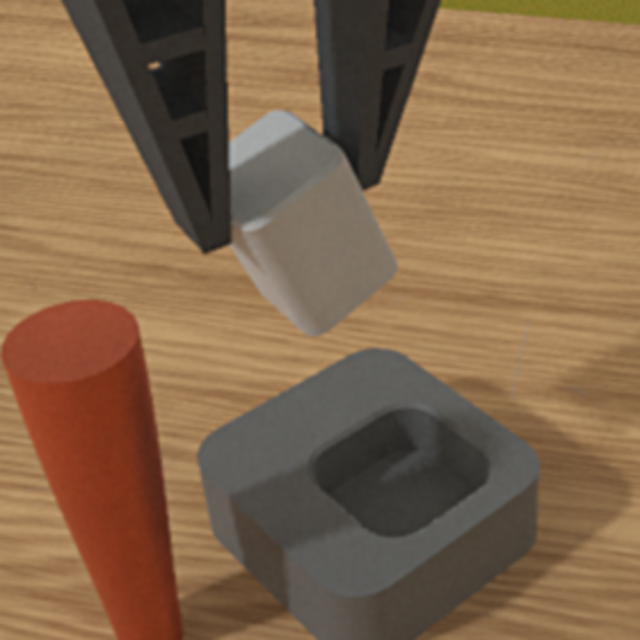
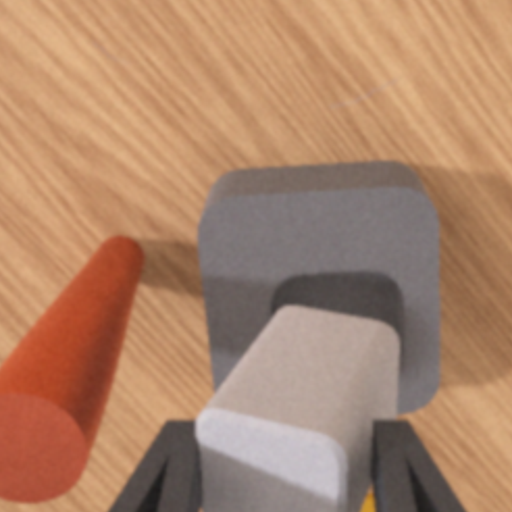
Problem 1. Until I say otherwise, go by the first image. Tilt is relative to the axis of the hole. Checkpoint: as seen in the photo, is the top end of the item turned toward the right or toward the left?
left

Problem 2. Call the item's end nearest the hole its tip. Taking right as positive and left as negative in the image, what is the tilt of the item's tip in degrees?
16°

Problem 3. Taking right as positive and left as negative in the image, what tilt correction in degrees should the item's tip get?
-16°

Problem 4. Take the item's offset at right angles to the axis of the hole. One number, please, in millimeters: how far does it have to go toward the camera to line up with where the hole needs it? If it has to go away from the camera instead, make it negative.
+11.6 mm

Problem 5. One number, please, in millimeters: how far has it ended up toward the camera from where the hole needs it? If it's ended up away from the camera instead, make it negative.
-11.6 mm

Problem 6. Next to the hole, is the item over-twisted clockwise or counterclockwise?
clockwise

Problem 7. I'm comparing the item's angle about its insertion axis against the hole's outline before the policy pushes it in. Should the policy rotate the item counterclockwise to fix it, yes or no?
Yes.

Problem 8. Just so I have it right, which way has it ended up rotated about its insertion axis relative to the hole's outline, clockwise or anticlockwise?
Clockwise

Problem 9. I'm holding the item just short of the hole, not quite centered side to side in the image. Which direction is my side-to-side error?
Leftward.

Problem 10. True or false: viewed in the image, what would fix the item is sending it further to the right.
True

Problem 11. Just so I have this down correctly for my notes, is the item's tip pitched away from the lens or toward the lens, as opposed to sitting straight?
Away
